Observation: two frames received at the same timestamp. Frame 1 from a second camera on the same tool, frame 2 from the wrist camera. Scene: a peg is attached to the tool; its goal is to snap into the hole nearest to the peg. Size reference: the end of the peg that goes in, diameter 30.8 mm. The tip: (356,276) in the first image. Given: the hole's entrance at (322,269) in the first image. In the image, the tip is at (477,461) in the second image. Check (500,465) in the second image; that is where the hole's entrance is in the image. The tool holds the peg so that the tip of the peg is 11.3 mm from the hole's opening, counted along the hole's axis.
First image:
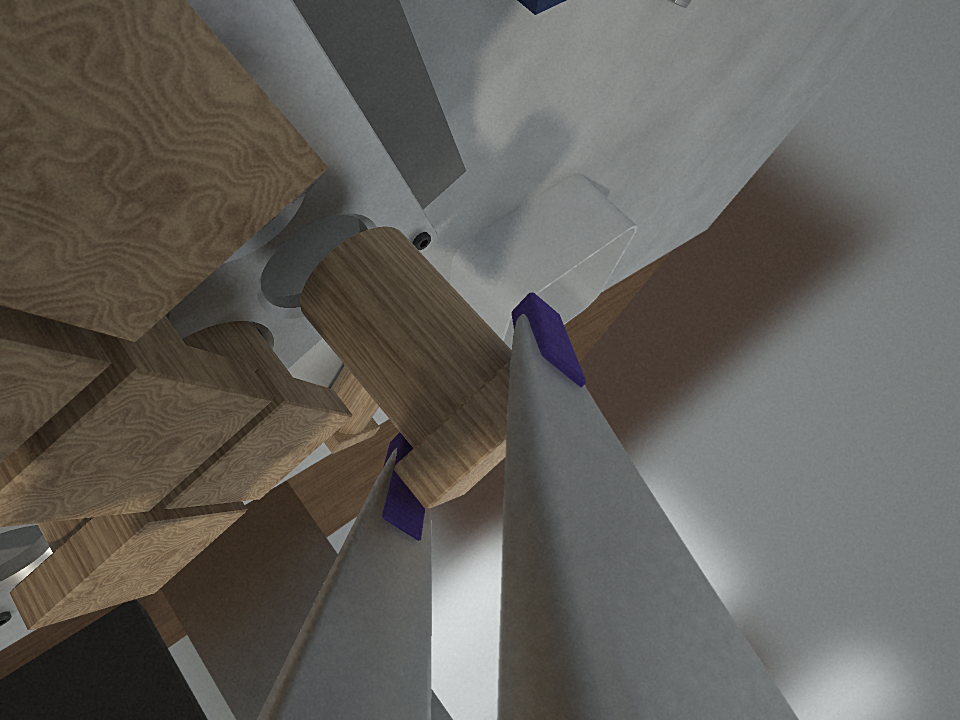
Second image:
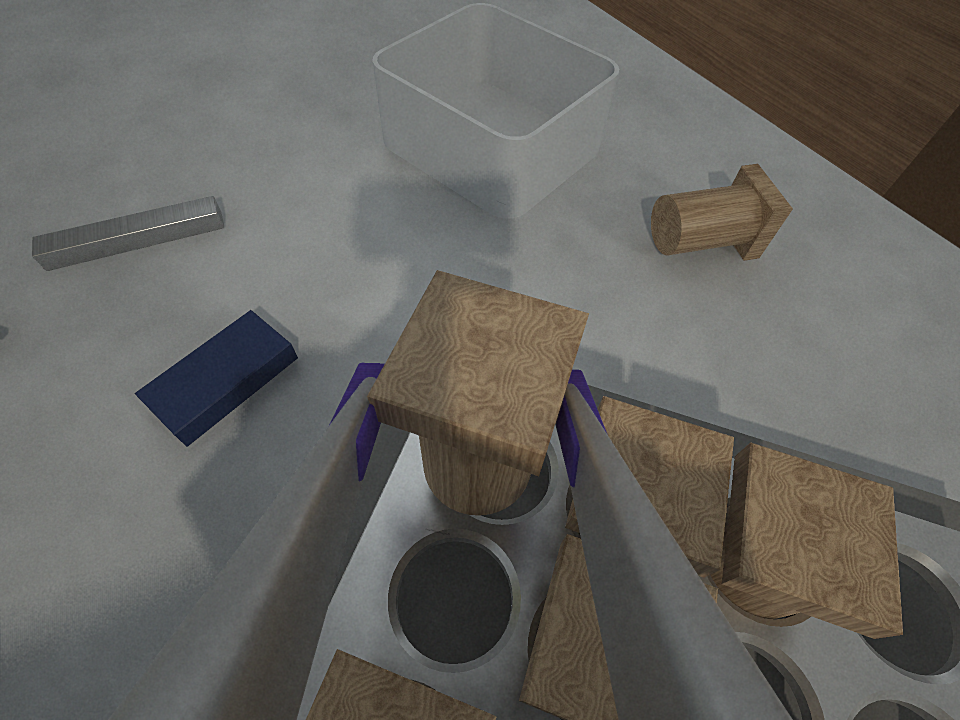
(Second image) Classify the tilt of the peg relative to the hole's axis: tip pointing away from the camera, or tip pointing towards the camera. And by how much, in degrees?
Towards, 2°

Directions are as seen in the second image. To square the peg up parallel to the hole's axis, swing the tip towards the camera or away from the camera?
Away

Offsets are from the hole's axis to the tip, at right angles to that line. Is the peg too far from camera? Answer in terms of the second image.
No

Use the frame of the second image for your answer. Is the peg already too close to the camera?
Yes

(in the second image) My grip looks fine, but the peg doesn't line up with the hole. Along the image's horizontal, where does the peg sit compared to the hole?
To the left of it.

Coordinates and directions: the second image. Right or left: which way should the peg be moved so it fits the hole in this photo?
right

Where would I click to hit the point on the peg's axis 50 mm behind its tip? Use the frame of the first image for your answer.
(492,431)

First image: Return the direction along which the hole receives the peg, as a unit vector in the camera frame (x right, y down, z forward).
[-0.64, -0.72, 0.26]

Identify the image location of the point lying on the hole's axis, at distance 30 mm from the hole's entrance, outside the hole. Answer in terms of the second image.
(507,423)

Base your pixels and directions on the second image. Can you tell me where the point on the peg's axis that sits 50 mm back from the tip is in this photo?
(484,364)

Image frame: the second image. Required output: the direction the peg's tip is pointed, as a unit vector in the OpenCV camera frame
[-0.03, 0.56, 0.83]

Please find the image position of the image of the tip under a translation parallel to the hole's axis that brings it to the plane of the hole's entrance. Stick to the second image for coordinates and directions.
(476,475)

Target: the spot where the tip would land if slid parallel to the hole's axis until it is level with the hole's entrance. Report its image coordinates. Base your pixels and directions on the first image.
(329,245)
